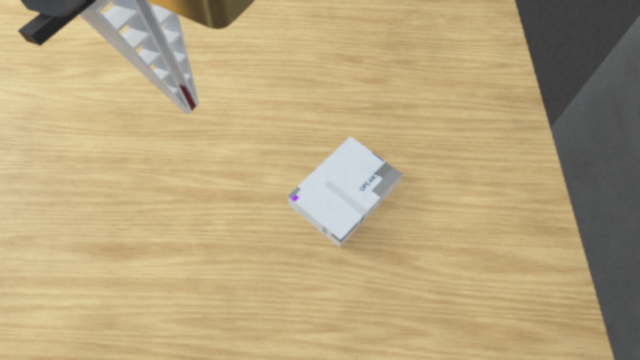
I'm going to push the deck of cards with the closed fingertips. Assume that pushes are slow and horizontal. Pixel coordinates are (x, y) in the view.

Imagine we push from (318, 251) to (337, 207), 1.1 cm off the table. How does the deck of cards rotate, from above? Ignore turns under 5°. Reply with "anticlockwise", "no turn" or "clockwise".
no turn

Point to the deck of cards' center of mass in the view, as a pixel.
(345, 189)
